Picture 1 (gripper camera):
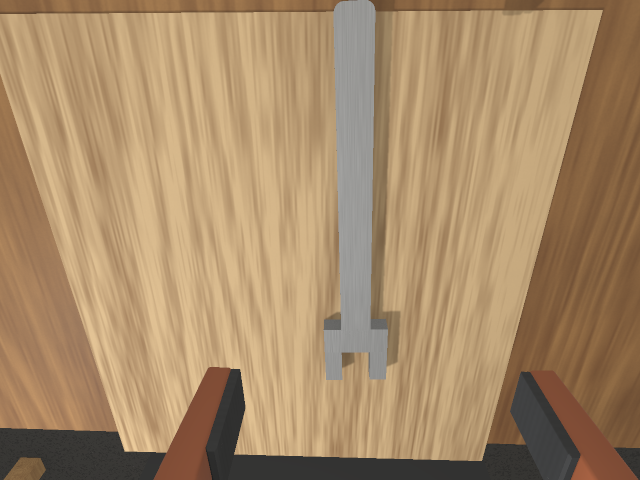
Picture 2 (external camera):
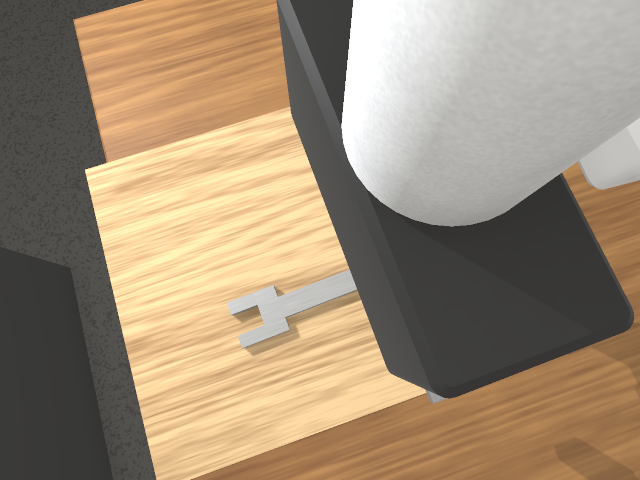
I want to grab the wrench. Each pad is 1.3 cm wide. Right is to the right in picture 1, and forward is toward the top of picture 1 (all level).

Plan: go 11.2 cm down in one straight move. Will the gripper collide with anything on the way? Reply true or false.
true
